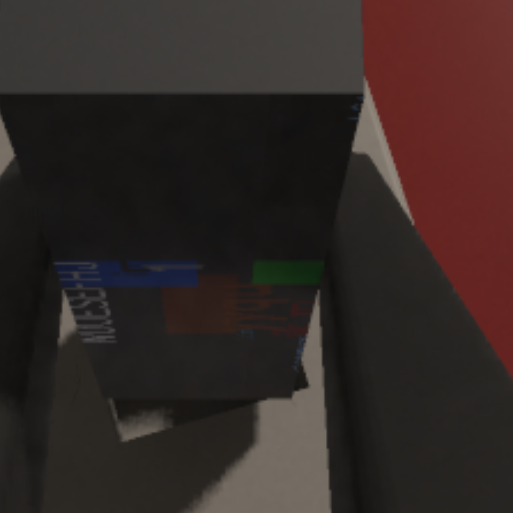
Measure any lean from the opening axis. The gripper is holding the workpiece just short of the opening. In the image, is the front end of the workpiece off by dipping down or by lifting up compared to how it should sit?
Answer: down
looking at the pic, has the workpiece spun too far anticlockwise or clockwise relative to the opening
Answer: clockwise
